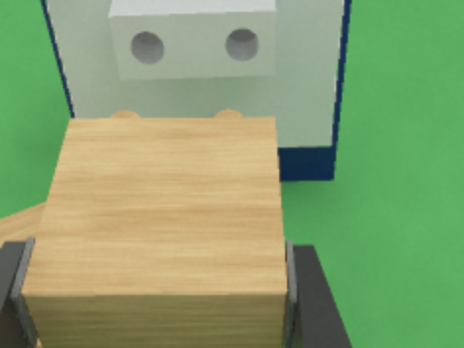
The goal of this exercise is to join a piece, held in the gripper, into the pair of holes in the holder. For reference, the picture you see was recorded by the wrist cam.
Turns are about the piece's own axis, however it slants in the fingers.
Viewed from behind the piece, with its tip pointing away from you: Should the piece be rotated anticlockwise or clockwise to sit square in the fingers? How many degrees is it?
clockwise, 2°

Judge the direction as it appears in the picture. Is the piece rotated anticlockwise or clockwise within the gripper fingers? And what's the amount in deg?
anticlockwise, 2°
